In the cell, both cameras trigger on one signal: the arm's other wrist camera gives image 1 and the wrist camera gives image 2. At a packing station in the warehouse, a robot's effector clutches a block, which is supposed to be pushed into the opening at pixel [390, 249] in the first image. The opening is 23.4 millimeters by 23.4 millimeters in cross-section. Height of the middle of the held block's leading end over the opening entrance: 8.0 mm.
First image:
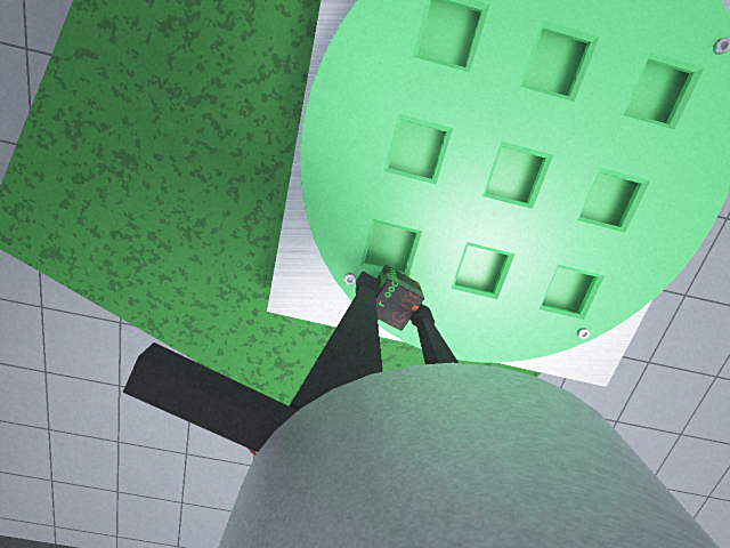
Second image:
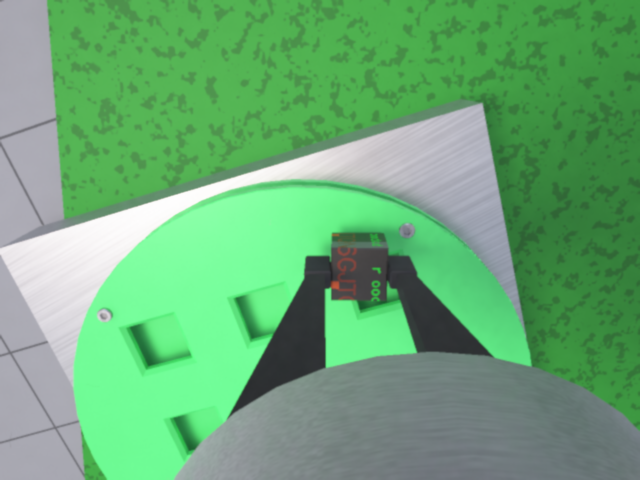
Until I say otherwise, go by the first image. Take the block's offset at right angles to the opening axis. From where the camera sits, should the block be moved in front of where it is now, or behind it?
in front

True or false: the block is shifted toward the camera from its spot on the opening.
False

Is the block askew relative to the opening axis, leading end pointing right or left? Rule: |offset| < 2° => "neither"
neither

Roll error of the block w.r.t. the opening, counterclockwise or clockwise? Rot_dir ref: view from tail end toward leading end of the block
Clockwise

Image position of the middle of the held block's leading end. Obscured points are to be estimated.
(391, 288)

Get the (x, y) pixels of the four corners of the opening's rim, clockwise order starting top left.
(374, 223), (417, 233), (405, 274), (364, 264)

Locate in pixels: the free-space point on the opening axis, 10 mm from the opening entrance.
(391, 254)

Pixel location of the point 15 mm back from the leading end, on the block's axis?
(394, 301)

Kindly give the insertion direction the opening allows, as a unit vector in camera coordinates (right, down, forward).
[0.01, -0.32, 0.95]

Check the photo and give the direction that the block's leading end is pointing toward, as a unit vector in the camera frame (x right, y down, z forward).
[0.00, -0.36, 0.93]

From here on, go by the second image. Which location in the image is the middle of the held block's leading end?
(357, 256)

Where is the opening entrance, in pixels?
(379, 285)

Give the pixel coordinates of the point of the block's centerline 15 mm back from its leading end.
(358, 269)

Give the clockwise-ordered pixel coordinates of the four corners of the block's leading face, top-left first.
(333, 233), (382, 233), (380, 279), (333, 278)

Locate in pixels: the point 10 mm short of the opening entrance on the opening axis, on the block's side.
(382, 295)

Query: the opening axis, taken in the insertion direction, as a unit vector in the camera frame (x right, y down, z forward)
[0.01, -0.32, 0.95]

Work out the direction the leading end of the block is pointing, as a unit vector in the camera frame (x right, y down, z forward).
[0.04, -0.29, 0.96]

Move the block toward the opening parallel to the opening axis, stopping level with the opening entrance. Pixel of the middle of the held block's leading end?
(356, 249)

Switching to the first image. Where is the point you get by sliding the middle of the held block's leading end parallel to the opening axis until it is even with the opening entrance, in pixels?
(391, 283)
